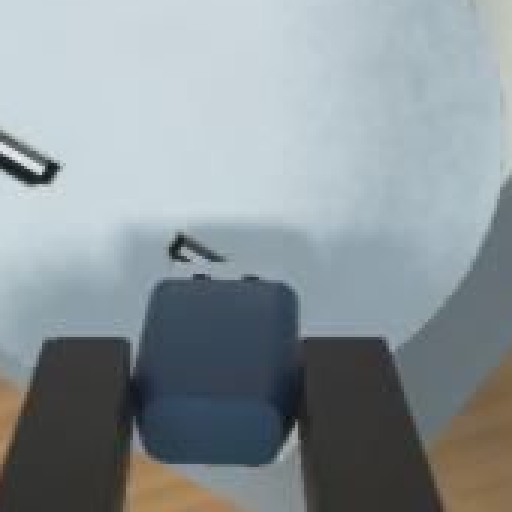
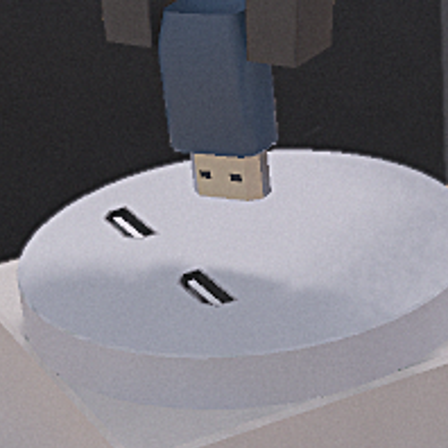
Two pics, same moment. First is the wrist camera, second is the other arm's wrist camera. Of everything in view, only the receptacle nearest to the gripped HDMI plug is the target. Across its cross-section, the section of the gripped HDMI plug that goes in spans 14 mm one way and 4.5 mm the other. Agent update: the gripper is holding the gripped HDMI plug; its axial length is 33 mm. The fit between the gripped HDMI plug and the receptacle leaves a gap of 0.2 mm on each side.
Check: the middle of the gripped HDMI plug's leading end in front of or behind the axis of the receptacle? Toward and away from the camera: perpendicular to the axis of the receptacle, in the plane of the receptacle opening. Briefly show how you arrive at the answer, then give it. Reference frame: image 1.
Image 1: tip at (227, 277), receptacle at (214, 271)
Image 2: tip at (230, 194), receptacle at (203, 288)
Let g be the gap along the axis, d the offset away from image 1's camera, and s the offset to the right in image 1
s ≈ 1.9 mm
In image 1 it looks 0.6 mm out along the axis: 0.5 g + 0.86 d - 0.01 s = 0.6
In image 2 it looks 15.5 mm out along the axis: 0.89 g - 0.36 d - 0.27 s = 15.5
Solving: g = 14.8 mm, d = -7.9 mm
So: in front
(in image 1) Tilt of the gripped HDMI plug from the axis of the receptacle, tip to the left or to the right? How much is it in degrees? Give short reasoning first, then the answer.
Tip at (227, 277)
30 mm back along its center line: (212, 416)
If it were straight, that would be at (222, 422)
The difference has a component of 10.5 px to the left
At about 9.4 px/mm, that's 10.5 / 9.4 = 1.1 mm
Its tail end leans asin(1.1 / 30) = 2° that way, so its tip points to the right
So: right, 2 degrees
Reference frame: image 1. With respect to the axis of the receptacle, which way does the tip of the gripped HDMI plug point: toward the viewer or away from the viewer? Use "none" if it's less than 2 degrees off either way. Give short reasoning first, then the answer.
Tip at (227, 277)
30 mm back along its center line: (212, 416)
If it were straight, that would be at (222, 422)
The difference has a component of 5.5 px toward the viewer
At about 7.89 px/mm, that's 5.5 / 7.89 = 0.7 mm
Its tail end leans asin(0.7 / 30) = 1° that way, so its tip points away from the viewer
So: none
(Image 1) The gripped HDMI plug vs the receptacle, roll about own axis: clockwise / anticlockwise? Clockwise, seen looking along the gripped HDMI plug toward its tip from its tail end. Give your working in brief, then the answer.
Across its tip, its midline runs from (173, 275) to (283, 279)
Matched to the receptacle, that would run from (181, 249) to (274, 305)
So it's rolled about 33° anticlockwise
So: anticlockwise
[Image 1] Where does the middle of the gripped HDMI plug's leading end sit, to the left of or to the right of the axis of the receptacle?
right
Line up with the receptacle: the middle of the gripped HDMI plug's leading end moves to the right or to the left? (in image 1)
left
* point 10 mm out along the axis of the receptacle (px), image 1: (211, 310)
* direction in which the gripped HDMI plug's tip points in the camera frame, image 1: [0.07, -0.32, 0.94]
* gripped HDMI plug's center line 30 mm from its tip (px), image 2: (210, 23)
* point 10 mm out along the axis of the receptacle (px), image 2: (198, 236)
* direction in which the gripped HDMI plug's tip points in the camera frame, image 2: [0.14, 0.84, 0.52]
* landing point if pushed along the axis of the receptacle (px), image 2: (237, 271)
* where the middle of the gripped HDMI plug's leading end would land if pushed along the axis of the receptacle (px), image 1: (229, 222)
